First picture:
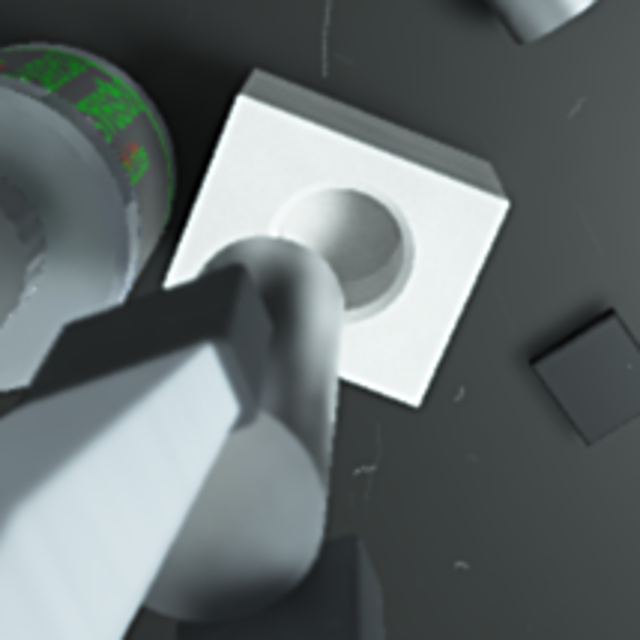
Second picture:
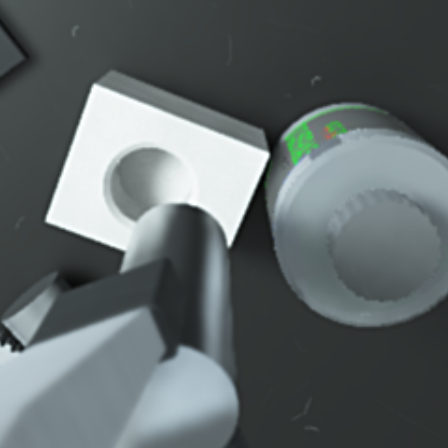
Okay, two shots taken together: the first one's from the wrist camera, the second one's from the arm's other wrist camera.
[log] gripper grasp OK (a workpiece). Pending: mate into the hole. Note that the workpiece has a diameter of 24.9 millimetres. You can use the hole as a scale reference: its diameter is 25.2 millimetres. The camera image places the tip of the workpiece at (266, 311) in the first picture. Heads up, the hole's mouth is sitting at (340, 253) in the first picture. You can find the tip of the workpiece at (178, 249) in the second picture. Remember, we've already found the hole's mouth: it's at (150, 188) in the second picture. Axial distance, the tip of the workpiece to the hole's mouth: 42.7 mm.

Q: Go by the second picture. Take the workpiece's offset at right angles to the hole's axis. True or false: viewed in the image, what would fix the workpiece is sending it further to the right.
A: False

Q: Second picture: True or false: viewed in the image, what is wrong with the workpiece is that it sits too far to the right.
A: True

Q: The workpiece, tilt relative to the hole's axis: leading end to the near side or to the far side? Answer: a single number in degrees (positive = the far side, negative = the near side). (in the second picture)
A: -2

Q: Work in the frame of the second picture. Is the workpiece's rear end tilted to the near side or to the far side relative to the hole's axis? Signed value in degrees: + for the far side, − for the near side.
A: 2

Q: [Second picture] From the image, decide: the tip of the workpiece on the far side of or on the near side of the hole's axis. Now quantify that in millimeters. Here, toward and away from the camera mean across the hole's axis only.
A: 0.5 mm to the far side
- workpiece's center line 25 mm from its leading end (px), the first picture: (248, 366)
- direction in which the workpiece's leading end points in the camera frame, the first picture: [0.03, -0.18, 0.98]
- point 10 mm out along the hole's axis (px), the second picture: (147, 198)
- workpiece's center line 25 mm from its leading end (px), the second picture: (174, 294)
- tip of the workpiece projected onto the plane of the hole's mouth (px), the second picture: (186, 199)
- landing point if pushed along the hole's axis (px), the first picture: (283, 236)

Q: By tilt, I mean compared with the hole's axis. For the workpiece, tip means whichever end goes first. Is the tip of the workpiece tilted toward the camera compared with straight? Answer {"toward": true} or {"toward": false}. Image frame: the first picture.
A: {"toward": false}

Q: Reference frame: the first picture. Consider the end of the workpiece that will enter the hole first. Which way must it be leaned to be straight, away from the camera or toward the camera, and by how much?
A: Toward the camera, 2°
